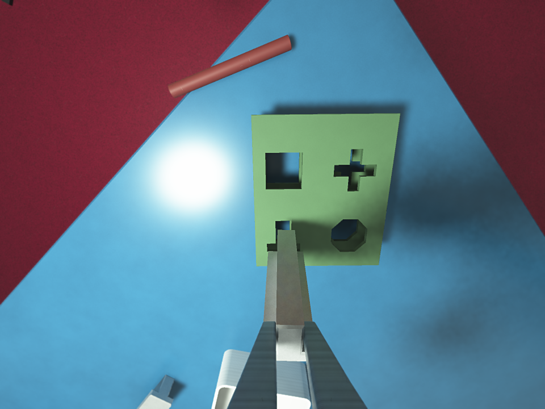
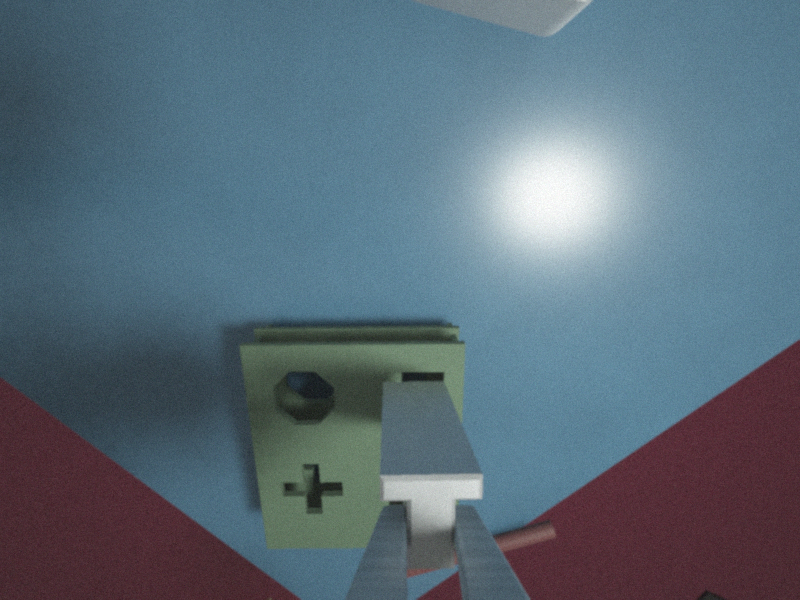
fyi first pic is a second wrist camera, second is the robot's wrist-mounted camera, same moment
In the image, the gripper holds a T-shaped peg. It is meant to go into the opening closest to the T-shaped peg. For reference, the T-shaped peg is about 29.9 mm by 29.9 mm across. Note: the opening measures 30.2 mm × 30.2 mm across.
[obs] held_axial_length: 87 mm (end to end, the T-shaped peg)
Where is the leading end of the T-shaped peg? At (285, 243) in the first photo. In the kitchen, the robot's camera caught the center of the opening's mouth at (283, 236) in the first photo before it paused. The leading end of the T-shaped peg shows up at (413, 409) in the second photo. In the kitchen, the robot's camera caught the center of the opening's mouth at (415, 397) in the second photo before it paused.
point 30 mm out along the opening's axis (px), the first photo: (285, 253)
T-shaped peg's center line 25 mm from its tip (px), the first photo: (286, 264)
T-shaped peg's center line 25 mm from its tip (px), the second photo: (416, 431)
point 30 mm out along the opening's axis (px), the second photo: (417, 432)
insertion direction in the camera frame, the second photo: [0.00, -0.30, 0.95]
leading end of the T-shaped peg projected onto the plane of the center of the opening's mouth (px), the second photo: (412, 396)
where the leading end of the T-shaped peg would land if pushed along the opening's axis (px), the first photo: (284, 237)
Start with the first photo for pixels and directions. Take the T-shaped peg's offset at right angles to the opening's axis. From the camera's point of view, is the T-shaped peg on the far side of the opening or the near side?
The far side
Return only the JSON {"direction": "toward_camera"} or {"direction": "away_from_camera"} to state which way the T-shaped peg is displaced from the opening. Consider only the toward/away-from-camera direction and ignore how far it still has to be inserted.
{"direction": "away_from_camera"}
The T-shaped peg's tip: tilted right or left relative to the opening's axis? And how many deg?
3° right
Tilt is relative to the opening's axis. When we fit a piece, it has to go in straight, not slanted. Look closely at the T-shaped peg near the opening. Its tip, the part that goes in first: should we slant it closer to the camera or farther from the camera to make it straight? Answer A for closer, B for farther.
B
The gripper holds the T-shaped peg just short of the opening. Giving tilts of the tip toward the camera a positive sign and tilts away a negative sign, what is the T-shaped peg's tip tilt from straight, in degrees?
+10°
